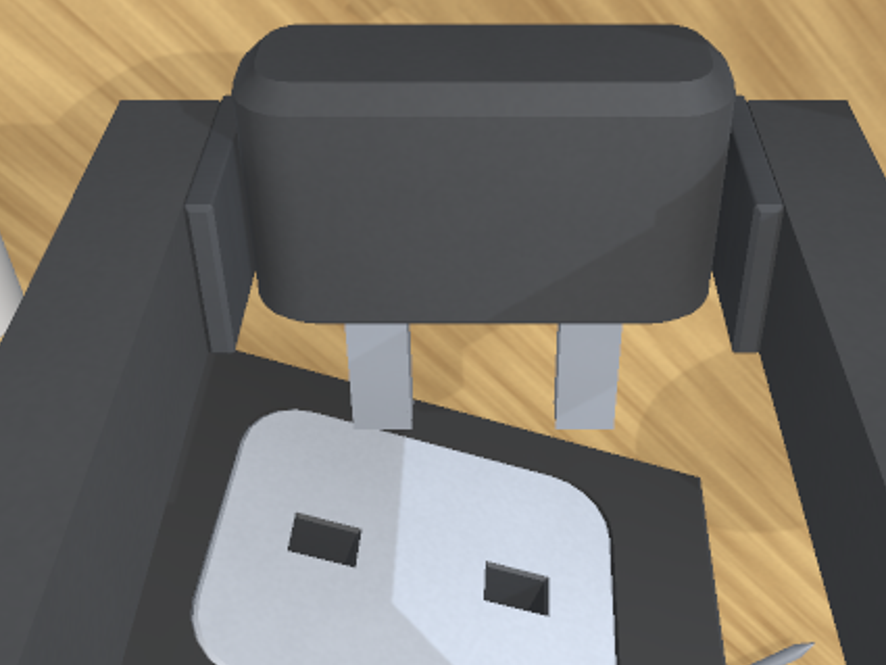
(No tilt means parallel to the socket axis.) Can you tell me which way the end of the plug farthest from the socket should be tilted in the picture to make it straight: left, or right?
Right
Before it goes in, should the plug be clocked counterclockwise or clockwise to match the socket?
clockwise
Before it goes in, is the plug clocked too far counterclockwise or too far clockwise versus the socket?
counterclockwise
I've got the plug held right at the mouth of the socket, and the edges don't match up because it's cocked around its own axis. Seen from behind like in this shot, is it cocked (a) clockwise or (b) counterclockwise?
b
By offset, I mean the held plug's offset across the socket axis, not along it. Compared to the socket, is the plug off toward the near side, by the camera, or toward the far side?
Toward the far side, 10.1 mm.
